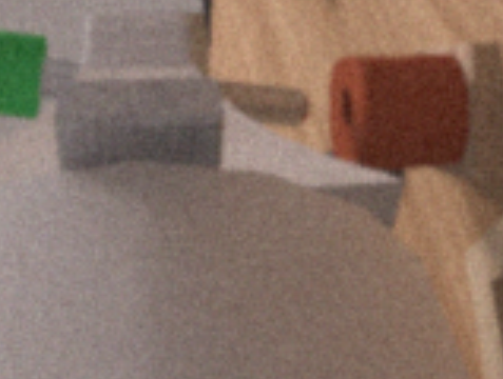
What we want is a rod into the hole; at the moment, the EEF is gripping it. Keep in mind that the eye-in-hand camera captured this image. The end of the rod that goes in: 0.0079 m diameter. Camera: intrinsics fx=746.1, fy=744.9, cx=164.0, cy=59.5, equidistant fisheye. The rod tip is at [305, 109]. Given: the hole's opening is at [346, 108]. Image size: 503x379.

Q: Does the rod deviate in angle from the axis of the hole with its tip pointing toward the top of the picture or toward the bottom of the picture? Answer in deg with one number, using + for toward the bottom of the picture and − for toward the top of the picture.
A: 8.0
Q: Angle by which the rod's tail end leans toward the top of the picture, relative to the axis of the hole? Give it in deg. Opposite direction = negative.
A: 8.0
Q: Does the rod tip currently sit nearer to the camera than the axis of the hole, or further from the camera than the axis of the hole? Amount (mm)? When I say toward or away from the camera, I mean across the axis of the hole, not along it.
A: Hard to tell from this view: probably between 2.0 mm nearer and 8.0 mm further. I'd look again from closer, or from another side.
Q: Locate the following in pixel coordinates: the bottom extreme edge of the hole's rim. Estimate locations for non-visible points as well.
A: [346, 128]
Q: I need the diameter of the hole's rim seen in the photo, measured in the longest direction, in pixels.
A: 40
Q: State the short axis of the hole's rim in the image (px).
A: 11
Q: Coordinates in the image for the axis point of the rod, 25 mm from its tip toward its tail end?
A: [185, 95]
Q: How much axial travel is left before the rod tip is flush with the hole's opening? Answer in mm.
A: 8.7 mm
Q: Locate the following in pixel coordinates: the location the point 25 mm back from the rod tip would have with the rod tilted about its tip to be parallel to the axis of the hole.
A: [183, 113]
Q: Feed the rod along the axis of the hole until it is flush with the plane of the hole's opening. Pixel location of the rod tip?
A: [346, 107]
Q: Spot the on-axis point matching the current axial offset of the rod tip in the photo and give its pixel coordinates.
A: [305, 109]
